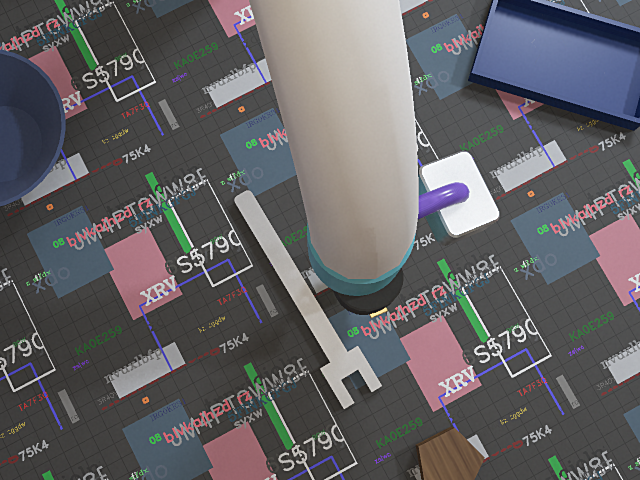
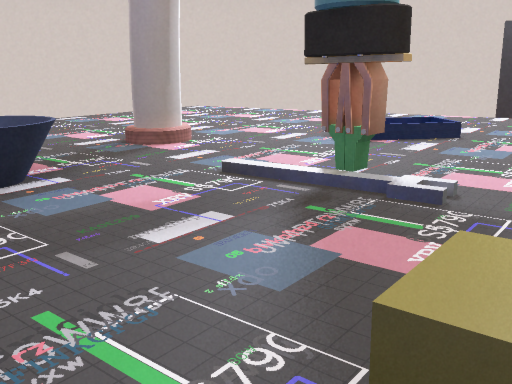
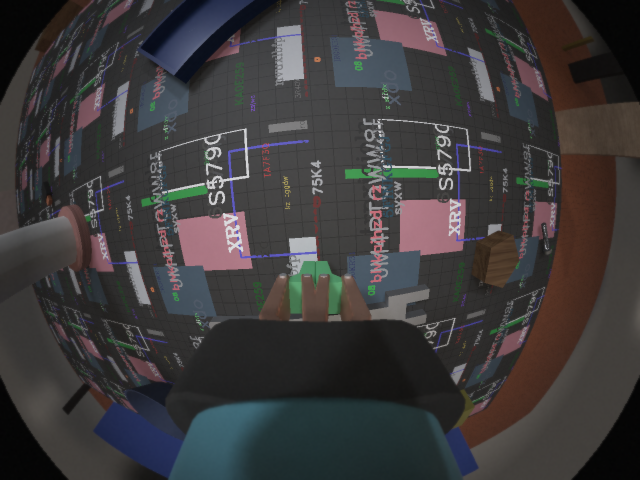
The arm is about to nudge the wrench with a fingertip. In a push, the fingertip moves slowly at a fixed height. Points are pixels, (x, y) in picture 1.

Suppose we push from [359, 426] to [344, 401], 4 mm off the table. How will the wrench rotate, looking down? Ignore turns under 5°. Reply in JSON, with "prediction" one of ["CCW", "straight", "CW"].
{"prediction": "straight"}
